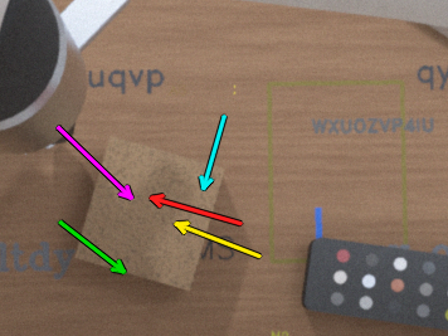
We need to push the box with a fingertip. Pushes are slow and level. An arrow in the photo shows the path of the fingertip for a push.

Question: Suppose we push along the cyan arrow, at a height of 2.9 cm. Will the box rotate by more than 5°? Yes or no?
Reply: Yes
